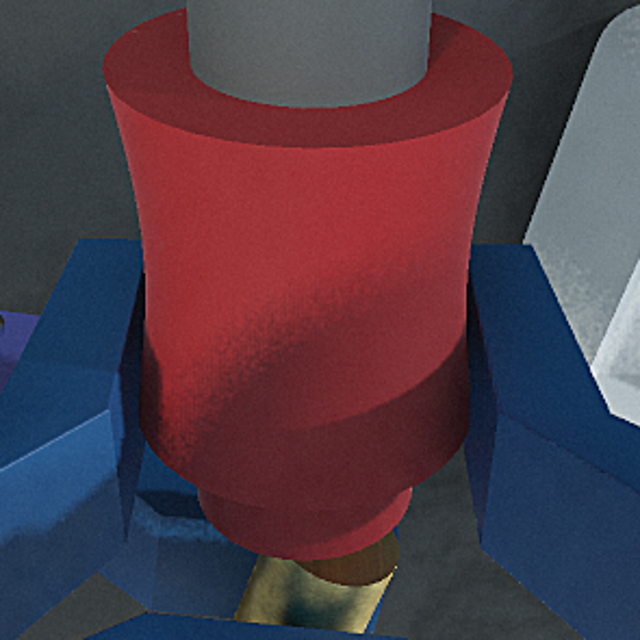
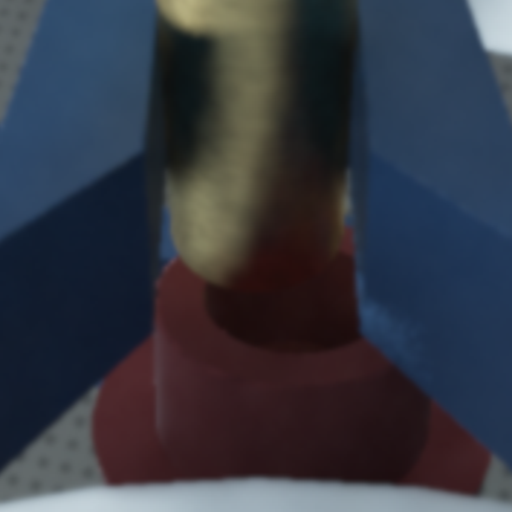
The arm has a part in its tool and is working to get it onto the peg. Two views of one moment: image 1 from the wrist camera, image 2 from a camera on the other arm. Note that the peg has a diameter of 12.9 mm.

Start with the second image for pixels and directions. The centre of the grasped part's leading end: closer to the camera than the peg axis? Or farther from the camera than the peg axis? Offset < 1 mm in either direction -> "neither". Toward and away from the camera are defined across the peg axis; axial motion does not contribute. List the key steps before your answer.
The second image: leading end at (295, 295), peg at (257, 222)
The first image: leading end at (304, 483), peg at (337, 535)
Let g be the gap along the axis, d the offset away from the second image's camera, and s the offset to the right in the second image
s ≈ 2.9 mm
In the second image it looks 5.3 mm out along the axis: 0.64 g - 0.77 d + 0.02 s = 5.3
In the first image it looks 3.2 mm out along the axis: 0.75 g + 0.22 d + 0.63 s = 3.2
Solving: g = 3.1 mm, d = -4.3 mm
Answer: Closer
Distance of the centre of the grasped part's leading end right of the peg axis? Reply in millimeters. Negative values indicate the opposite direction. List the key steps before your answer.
Leading end at (295, 295), peg at (257, 222)
Gap along the axis ≈ 3.1 mm
Pushed straight on, it lands at (296, 269)
Its miss has a component of 39.2 px right
Scale that way ≈ 13.69 px/mm
Offset = 39.2 / 13.69 = 2.9 mm
Answer: 2.9
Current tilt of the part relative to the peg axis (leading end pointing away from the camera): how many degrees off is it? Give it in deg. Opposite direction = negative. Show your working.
Leading end at (295, 295)
10 mm back along its center line: (292, 402)
If it were straight, that would be at (293, 373)
The difference has a component of 31.9 px closer to the camera
At about 11.06 px/mm, that's 31.9 / 11.06 = 2.9 mm
Its tail end leans asin(2.9 / 10) = 17° that way, so its leading end points farther from the camera
Answer: 17
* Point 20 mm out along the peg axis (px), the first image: (408, 379)
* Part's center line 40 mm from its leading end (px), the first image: (308, 99)
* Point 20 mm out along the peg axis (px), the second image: (257, 377)
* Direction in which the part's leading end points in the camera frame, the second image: [0.01, -0.89, -0.45]
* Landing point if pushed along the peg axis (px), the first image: (295, 506)
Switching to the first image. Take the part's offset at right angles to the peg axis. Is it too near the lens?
No
